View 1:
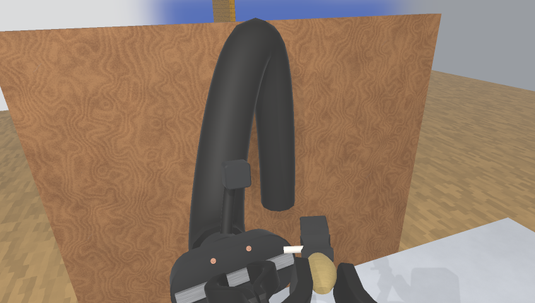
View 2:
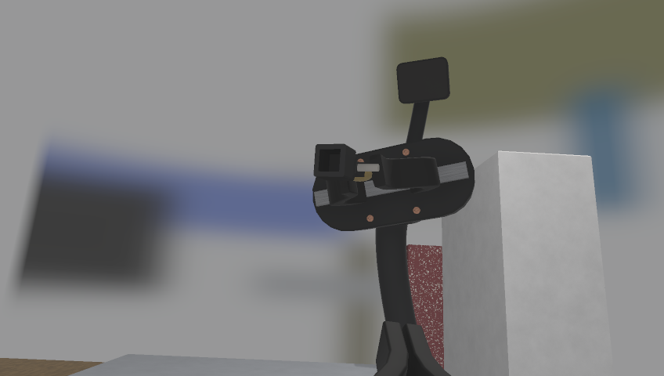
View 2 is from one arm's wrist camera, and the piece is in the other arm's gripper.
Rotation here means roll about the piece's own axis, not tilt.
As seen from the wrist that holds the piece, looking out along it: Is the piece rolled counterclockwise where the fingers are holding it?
Yes

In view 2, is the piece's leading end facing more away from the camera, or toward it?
Toward
